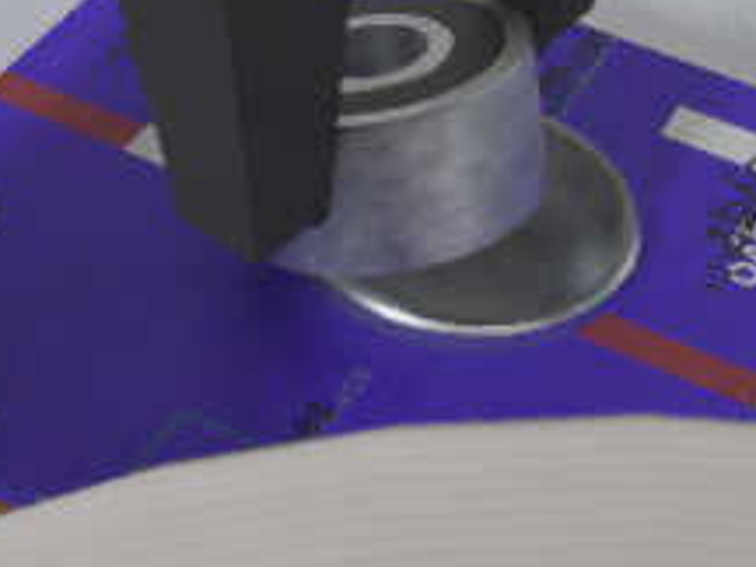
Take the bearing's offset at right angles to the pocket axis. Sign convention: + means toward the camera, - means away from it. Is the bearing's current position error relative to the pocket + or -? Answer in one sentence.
The error is +.
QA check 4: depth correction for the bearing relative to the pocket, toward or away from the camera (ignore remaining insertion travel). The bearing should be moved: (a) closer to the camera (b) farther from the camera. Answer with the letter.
b
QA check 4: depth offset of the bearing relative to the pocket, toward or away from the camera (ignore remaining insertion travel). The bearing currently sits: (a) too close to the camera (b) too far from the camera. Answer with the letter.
a
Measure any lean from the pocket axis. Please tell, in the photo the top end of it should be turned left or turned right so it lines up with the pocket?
right
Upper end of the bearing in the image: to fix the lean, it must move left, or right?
right
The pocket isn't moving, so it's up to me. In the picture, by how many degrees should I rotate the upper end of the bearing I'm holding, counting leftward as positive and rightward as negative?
-13°
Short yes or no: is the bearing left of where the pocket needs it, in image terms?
Yes
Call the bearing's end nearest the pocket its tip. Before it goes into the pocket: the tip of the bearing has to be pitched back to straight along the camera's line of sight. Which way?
Away from the lens
